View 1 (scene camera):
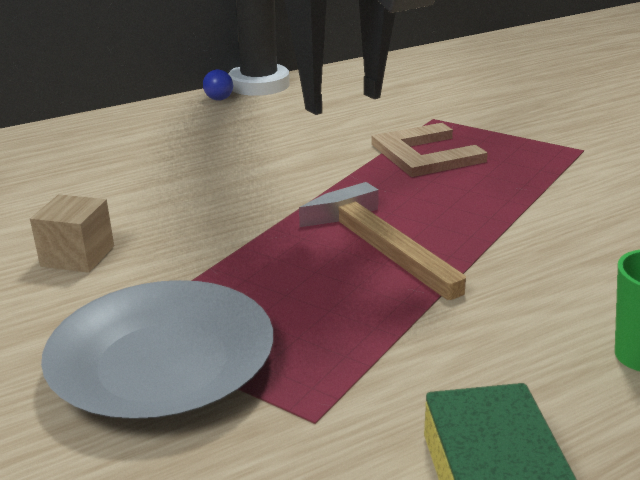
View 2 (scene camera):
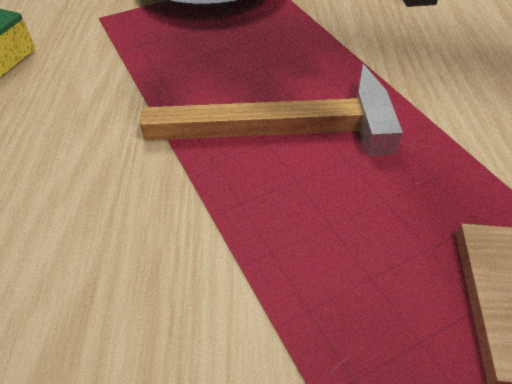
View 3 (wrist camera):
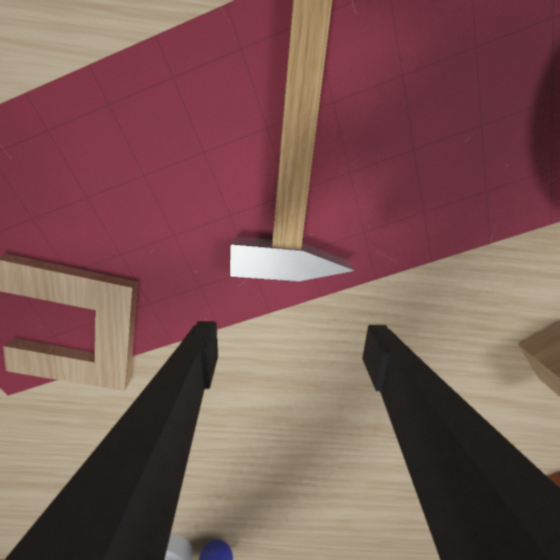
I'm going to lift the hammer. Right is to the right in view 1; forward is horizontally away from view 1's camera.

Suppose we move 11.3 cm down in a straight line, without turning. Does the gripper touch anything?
Yes
